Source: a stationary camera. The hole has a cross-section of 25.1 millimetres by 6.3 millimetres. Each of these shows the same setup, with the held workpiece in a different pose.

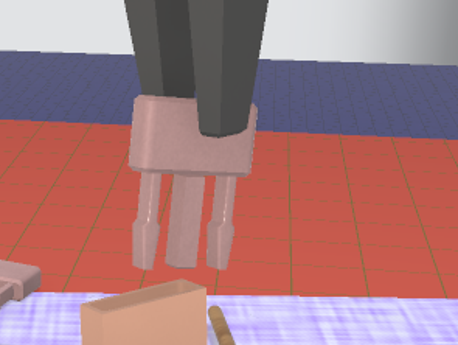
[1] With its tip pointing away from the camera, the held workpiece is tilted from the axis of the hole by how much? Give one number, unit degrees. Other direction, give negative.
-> -8
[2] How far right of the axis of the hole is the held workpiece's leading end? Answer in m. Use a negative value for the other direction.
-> 0.008
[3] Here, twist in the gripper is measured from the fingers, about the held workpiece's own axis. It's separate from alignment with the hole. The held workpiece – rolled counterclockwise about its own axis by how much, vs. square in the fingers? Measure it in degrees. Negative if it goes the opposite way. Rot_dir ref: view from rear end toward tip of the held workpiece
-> -13
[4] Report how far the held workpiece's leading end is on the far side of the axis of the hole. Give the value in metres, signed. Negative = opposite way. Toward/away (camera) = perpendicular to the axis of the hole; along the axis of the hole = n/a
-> 0.006
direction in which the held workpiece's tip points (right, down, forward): [-0.08, 0.98, 0.19]

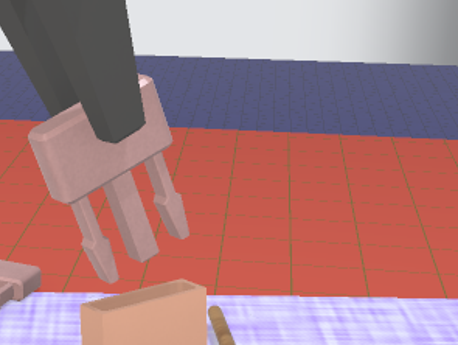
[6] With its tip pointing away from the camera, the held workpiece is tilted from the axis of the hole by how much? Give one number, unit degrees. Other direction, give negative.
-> 12
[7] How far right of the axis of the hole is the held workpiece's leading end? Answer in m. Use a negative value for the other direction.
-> 0.000
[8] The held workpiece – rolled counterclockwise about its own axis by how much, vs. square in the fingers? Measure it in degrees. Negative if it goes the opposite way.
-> -4
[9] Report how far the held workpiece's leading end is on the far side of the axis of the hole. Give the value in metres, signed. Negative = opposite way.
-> 0.000
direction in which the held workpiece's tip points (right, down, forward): [0.35, 0.82, 0.45]

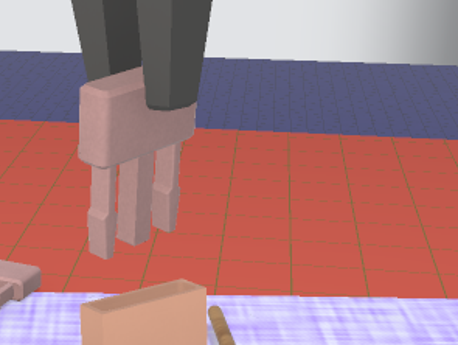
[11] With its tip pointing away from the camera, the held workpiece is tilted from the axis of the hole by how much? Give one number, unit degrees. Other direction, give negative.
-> 11
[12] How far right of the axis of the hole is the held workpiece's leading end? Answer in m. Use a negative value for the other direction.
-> -0.002
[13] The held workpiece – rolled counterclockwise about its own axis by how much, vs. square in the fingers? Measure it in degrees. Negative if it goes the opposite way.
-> -1
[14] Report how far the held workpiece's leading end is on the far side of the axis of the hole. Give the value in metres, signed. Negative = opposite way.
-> -0.001
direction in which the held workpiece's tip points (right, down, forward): [0.00, 0.87, 0.49]

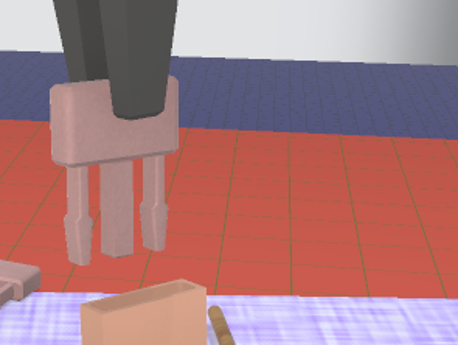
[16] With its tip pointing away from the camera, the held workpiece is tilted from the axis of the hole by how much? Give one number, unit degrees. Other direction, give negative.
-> -1
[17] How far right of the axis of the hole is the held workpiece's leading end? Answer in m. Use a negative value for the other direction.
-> -0.005
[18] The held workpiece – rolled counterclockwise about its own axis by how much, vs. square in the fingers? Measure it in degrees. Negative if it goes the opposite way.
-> 0
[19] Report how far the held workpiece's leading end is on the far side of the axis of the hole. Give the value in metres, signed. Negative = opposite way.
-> -0.003
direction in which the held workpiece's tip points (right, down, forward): [0.03, 0.95, 0.30]

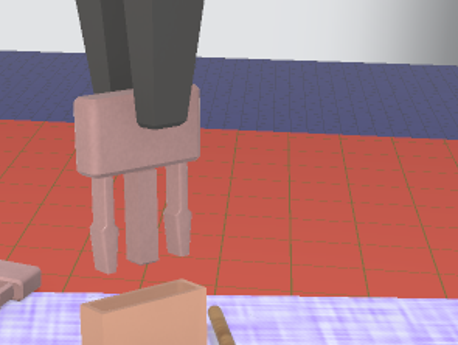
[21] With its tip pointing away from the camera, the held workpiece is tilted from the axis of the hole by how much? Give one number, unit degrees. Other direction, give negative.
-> 0
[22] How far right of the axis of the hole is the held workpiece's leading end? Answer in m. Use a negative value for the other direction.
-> 0.000
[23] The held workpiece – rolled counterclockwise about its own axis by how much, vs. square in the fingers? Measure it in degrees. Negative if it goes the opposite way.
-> 0
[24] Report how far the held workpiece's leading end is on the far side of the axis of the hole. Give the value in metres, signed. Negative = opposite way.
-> 0.000
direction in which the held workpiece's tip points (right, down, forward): [0.06, 0.95, 0.31]

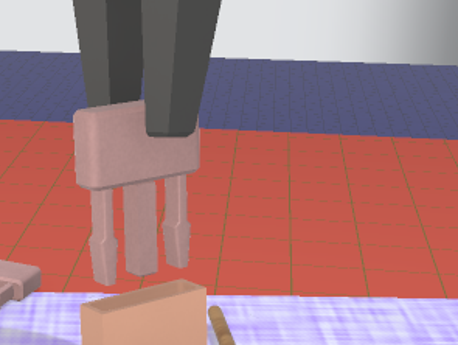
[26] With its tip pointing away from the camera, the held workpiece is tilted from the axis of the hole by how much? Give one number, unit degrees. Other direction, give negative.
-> 0
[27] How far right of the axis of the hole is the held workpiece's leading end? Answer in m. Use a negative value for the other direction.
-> 0.000
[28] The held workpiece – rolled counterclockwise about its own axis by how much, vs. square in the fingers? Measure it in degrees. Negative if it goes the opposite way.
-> -12
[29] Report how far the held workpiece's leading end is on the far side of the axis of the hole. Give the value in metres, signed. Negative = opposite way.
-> 0.000
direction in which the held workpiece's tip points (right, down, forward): [0.06, 0.95, 0.31]
